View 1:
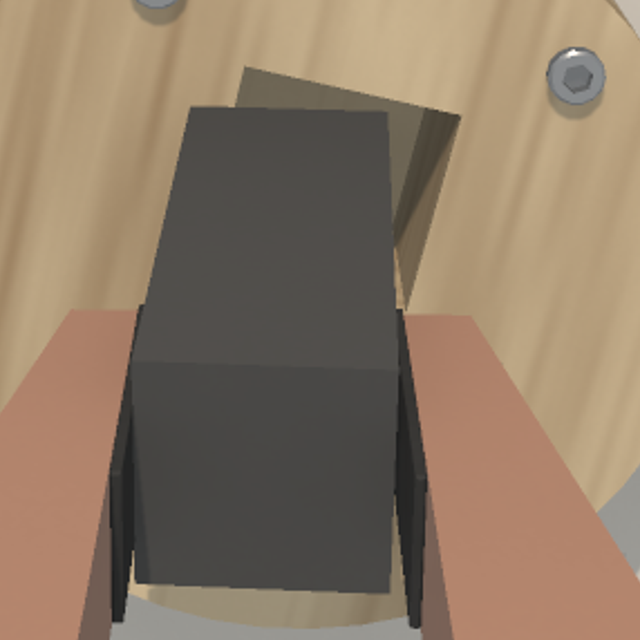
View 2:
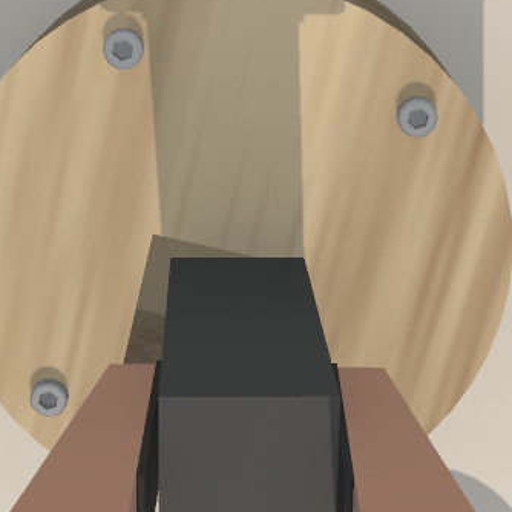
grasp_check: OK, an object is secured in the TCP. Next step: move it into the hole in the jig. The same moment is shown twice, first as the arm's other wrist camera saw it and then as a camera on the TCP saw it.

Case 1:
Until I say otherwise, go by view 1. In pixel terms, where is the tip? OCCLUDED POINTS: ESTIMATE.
[287, 198]
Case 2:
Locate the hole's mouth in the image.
[326, 192]
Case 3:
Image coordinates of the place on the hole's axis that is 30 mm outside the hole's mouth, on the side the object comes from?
[334, 315]
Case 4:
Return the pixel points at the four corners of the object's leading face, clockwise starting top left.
[190, 105], [387, 111], [381, 288], [190, 281]
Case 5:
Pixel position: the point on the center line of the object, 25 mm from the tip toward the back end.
[277, 312]
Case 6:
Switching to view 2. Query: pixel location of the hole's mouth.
[210, 318]
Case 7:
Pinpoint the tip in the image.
[236, 320]
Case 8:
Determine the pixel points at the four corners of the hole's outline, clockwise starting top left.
[152, 233], [301, 267], [265, 400], [121, 369]
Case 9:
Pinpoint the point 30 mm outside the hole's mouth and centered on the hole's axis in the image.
[202, 408]
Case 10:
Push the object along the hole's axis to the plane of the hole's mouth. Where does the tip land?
[236, 317]
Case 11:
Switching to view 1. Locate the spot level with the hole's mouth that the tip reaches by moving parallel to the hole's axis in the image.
[287, 194]
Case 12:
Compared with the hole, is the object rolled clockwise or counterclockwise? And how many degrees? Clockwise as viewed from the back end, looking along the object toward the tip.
13° counterclockwise
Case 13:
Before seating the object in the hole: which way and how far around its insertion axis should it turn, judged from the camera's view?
clockwise 13°
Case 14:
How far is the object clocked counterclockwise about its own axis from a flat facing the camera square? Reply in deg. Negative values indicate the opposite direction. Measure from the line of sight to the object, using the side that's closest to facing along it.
4
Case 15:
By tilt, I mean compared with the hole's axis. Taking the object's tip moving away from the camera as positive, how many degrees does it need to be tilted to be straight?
3°
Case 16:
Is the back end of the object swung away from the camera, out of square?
Yes
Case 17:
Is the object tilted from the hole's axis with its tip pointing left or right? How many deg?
2° right
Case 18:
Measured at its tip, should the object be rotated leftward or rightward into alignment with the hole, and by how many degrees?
Leftward, 2°
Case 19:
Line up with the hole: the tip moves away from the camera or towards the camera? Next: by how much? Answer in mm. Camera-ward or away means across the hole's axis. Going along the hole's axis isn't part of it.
0.1 mm towards
